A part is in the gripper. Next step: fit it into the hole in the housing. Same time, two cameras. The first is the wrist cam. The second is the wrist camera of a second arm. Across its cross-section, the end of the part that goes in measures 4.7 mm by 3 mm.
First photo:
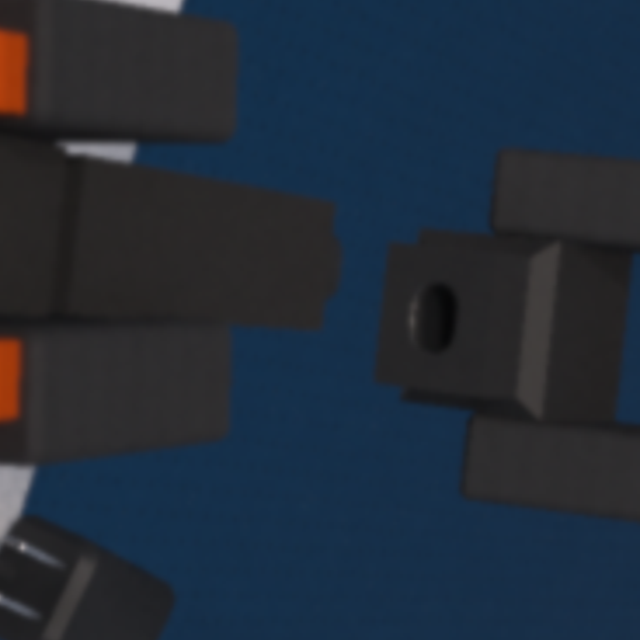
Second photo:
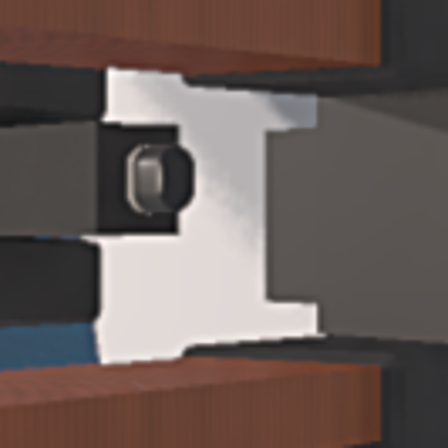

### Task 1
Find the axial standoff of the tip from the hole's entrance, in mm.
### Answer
18
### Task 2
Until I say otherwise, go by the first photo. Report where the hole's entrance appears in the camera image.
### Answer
[434, 318]
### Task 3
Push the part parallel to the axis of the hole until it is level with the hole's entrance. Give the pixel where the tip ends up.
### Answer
[438, 281]
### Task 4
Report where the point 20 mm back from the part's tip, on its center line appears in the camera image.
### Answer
[154, 245]
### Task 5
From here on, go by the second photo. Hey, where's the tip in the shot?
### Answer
[177, 178]
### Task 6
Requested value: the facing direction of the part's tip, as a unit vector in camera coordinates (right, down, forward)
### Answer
[0.62, -0.01, -0.78]
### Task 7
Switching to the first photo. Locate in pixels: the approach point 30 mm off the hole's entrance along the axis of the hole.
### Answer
[218, 298]
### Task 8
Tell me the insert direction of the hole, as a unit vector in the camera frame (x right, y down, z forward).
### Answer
[0.50, 0.07, 0.86]
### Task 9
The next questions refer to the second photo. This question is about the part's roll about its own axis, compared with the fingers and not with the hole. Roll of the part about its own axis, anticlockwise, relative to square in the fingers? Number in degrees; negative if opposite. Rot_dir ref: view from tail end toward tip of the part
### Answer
-4
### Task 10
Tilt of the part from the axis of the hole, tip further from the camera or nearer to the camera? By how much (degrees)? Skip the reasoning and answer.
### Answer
0 degrees
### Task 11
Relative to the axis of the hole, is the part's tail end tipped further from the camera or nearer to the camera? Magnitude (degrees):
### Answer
0 degrees
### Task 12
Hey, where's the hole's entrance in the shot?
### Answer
[323, 216]
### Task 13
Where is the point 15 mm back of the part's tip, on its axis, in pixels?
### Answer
[74, 181]
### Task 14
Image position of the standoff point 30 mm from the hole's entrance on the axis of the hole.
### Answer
[92, 216]
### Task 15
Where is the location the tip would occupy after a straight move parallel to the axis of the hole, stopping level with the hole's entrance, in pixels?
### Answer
[322, 173]
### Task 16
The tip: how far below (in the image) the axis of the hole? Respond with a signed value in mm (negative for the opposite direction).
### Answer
-3
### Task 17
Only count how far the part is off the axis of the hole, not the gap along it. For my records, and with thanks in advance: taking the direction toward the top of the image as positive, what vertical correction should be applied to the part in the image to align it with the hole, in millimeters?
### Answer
-3 mm
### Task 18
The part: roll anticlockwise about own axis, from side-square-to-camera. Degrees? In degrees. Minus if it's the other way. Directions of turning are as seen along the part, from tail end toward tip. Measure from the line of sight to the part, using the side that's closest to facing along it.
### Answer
+2
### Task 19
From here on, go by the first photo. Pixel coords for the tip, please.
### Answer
[322, 266]
